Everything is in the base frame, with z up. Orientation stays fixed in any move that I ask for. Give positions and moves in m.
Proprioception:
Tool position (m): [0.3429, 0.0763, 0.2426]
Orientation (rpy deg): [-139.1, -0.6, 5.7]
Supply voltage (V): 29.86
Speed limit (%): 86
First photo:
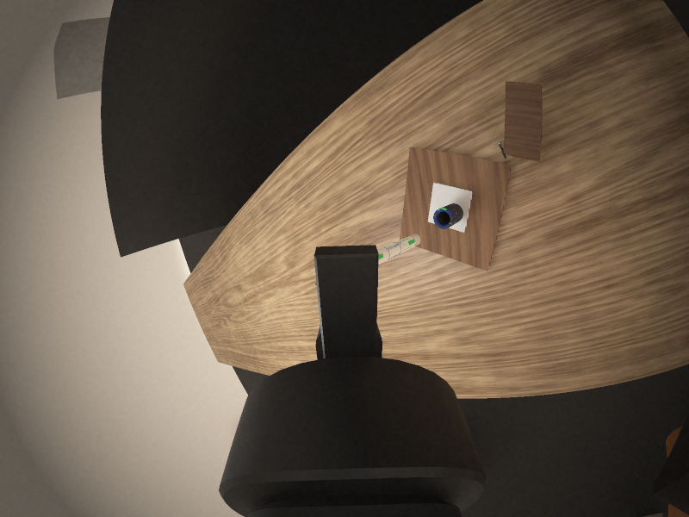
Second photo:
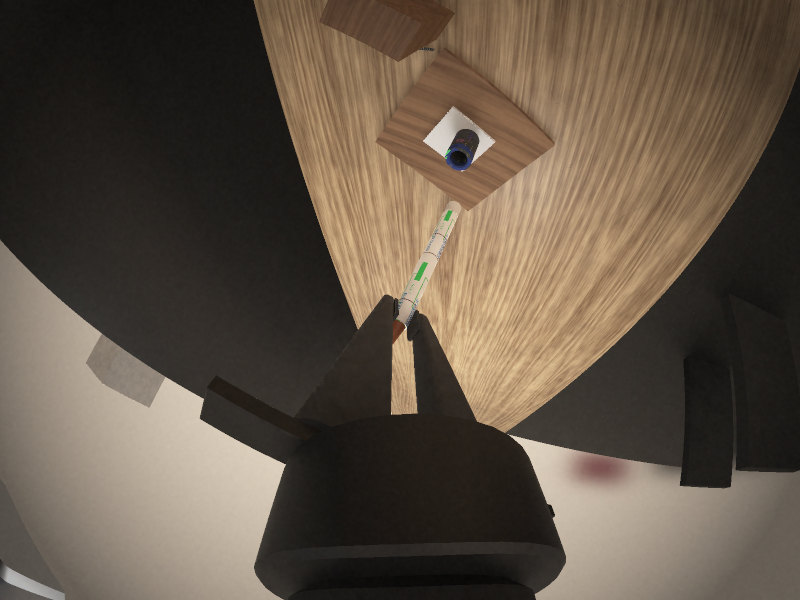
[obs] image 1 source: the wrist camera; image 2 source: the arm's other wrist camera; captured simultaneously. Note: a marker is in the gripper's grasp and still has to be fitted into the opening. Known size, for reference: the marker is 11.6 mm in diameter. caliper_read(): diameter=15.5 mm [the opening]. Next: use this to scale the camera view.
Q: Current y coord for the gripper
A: 0.0763
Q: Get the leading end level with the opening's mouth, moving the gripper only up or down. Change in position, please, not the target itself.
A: [0.0000, 0.0000, -0.0430]
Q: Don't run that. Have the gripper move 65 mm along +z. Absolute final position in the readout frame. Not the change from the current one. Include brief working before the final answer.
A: Now at [0.3429, 0.0763, 0.2426]
Move by [0.0000, 0.0000, 0.0650]
x: 0.3429 + 0.0000 = 0.3429
y: 0.0763 + 0.0000 = 0.0763
z: 0.2426 + 0.0650 = 0.3076
Answer: [0.3429, 0.0763, 0.3076]
